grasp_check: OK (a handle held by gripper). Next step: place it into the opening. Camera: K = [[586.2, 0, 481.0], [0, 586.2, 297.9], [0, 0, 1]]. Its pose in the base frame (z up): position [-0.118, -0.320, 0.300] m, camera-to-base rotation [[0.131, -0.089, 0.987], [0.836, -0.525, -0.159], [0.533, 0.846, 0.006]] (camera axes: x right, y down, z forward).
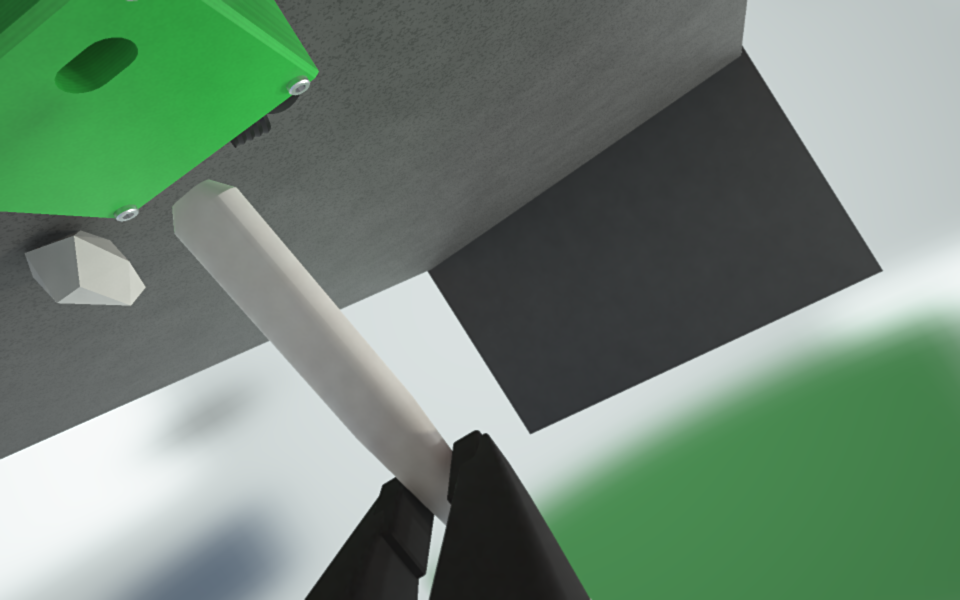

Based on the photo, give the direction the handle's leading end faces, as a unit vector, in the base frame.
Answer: [-0.21, -0.06, -0.98]

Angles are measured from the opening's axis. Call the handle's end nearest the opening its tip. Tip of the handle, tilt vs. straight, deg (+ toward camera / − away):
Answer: 9°

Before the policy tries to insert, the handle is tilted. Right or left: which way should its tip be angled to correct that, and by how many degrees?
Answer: Right, 9 degrees

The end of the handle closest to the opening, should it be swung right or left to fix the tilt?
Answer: It should be swung right.

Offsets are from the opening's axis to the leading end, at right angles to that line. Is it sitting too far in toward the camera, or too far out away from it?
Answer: Too far out away from it

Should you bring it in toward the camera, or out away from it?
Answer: In toward the camera

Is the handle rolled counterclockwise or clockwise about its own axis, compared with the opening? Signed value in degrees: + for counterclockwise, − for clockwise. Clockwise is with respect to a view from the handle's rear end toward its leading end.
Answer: 2

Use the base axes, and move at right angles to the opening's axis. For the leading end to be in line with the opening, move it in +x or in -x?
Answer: -x

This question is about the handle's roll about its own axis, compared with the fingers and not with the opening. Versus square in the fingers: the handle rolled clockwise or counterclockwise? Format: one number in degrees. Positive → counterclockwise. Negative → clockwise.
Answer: 1

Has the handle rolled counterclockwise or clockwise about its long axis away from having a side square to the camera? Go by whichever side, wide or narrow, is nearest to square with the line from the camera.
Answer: Counterclockwise

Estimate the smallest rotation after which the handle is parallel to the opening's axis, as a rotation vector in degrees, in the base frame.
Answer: [4, -12, 0]

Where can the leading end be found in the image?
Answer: (191, 193)

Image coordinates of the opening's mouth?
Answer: (97, 66)

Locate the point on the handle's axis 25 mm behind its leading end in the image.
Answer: (279, 296)

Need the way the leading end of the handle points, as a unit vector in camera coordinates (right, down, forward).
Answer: [-0.60, -0.77, -0.20]

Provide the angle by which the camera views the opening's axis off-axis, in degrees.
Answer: 57°

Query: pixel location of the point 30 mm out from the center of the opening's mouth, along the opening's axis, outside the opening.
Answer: (186, 207)

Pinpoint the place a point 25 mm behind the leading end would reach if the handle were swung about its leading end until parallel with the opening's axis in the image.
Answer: (262, 305)

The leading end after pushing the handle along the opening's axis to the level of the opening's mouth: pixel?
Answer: (116, 75)
